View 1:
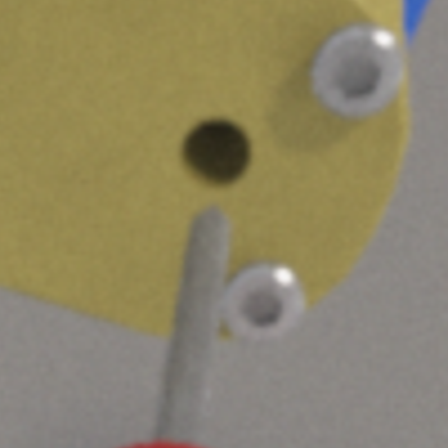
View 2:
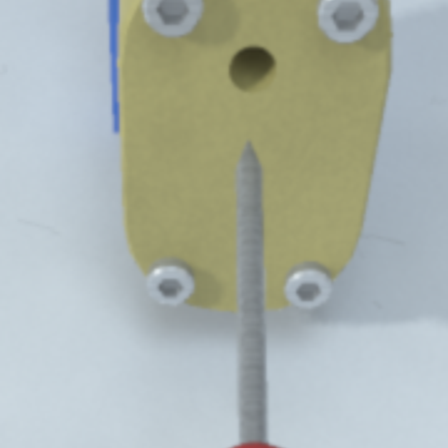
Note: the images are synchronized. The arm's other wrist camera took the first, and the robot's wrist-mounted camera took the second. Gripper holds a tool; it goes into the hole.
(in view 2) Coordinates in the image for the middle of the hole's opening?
(252, 69)
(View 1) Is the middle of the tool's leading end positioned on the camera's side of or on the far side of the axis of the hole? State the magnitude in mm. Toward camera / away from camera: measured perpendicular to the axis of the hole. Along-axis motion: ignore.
0.5 mm to the camera's side
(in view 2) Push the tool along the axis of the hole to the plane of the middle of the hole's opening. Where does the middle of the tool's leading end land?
(247, 66)
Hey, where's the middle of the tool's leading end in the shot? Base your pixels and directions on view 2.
(248, 141)
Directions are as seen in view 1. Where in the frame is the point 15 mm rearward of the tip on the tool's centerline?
(198, 308)
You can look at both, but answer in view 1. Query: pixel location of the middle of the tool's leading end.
(213, 206)
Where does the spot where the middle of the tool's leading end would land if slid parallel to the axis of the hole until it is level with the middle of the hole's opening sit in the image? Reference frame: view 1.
(222, 147)
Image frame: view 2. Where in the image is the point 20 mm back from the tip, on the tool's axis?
(251, 300)
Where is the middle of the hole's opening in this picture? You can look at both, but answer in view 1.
(215, 154)
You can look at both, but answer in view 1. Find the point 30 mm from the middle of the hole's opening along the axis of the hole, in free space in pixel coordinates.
(184, 352)
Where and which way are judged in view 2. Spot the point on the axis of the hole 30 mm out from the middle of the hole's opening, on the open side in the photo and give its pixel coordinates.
(257, 301)
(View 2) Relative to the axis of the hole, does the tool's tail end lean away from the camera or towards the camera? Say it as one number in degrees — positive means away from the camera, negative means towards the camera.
-0.1
